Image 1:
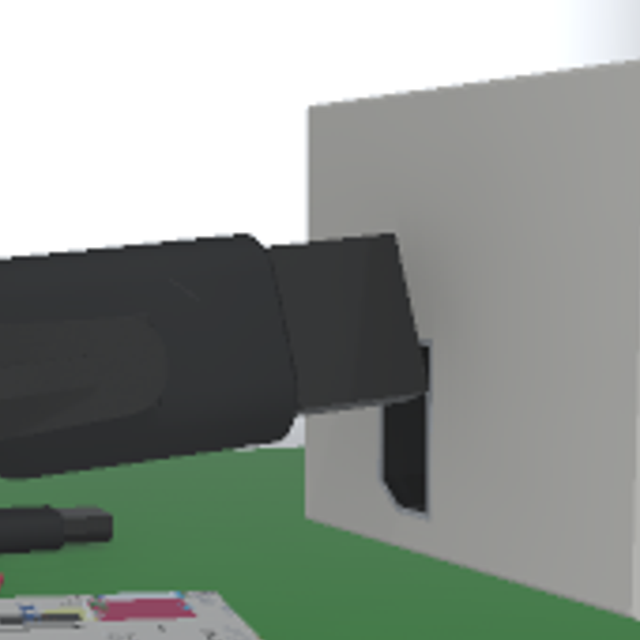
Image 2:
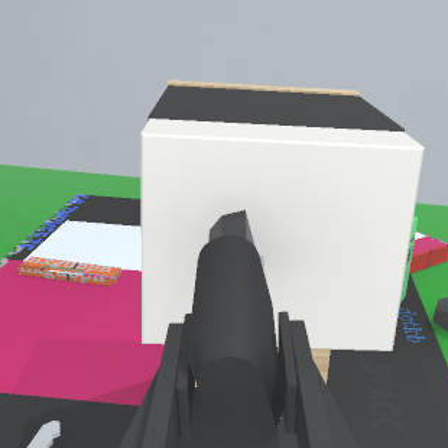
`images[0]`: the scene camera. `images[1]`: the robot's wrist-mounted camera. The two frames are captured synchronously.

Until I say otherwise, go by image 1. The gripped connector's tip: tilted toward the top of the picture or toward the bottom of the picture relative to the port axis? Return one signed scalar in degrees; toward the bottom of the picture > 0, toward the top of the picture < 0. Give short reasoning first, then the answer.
Tip at [393, 321]
20 mm back along its center line: [239, 340]
If it were straight, that would be at [239, 328]
The difference has a component of 12.3 px toward the bottom of the picture
At about 8.89 px/mm, that's 12.3 / 8.89 = 1.4 mm
Its back end leans asin(1.4 / 20) = 4° that way, so its tip points toward the top of the picture
So: -4

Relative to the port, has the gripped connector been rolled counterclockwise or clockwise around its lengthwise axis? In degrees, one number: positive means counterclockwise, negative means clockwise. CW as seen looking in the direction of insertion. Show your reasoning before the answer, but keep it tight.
Across its tip, its midline runs from [376, 244] to [410, 400]
Matched to the port, that would run from [389, 240] to [397, 401]
So it's rolled about 17° counterclockwise
So: 17
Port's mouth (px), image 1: [404, 425]
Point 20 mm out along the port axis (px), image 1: [251, 436]
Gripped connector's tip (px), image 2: [235, 249]
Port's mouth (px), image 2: [238, 294]
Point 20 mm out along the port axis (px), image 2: [240, 336]
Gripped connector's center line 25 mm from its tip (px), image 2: [236, 305]
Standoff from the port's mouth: 0.8 mm
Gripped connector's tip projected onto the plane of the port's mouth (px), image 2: [235, 248]
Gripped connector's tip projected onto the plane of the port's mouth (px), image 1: [399, 321]
